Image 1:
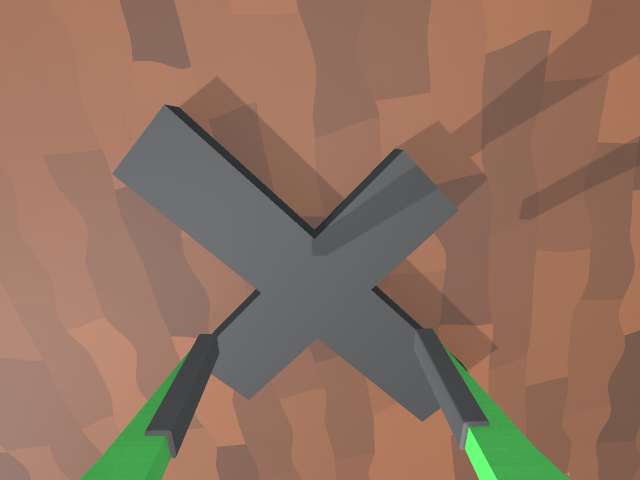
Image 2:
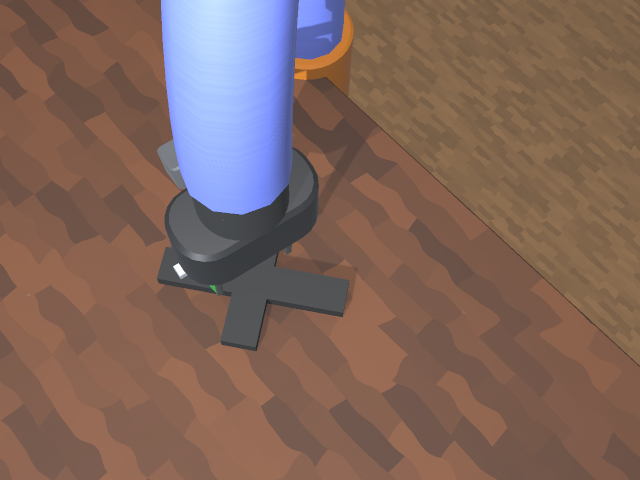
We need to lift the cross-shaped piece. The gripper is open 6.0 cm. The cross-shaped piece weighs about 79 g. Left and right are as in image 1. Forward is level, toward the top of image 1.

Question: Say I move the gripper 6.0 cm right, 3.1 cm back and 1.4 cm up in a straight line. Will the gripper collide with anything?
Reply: No
